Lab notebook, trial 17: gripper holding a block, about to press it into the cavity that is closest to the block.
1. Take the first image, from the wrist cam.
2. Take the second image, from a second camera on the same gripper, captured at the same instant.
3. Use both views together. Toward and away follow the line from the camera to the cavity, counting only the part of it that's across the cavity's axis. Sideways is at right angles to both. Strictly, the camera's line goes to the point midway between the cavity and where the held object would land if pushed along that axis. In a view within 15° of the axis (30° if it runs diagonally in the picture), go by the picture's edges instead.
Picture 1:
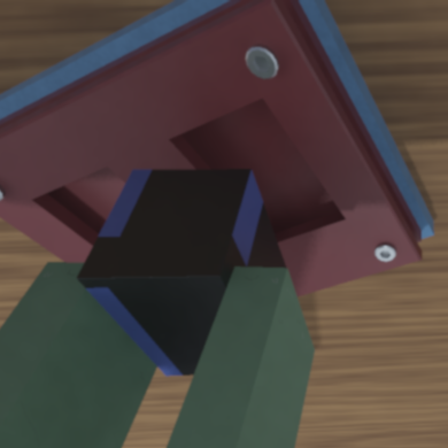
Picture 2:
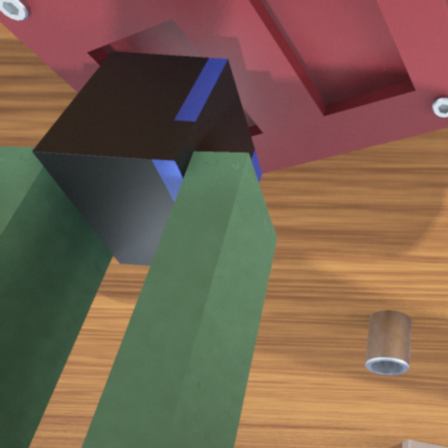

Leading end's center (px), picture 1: (221, 229)
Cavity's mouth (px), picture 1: (265, 182)
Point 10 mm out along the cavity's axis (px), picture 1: (252, 221)
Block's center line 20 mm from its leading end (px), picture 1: (190, 329)
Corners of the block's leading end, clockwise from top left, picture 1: (132, 169), (251, 168), (289, 276), (197, 277)
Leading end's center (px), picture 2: (195, 119)
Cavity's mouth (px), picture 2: (181, 95)
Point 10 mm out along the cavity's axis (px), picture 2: (161, 135)
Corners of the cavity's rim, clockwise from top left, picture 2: (86, 52), (172, 19), (263, 133), (188, 154)
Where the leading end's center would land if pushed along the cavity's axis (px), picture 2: (211, 84)
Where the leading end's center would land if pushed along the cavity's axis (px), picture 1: (233, 195)
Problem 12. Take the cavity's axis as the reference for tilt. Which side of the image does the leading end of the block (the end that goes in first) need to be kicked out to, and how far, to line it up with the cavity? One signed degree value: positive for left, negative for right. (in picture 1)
-2°
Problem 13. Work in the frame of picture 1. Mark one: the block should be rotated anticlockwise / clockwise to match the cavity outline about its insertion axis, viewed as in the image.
anticlockwise
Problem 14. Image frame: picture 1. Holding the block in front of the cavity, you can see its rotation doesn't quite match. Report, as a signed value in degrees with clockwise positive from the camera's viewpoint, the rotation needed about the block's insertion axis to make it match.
-22 degrees
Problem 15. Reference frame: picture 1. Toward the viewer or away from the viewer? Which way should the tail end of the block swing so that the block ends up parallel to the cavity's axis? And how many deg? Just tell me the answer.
Toward, 1°
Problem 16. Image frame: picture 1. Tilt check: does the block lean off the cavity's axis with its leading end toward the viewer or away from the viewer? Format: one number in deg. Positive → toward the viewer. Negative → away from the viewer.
1
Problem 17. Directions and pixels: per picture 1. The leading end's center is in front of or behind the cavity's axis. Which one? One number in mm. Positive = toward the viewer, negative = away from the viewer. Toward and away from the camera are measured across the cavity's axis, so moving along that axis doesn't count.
-5
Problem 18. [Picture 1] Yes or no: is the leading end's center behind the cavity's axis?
Yes
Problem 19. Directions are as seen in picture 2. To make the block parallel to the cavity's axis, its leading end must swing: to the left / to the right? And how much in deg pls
Left, 2°
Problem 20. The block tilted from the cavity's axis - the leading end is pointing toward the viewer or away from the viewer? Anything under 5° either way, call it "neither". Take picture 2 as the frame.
neither
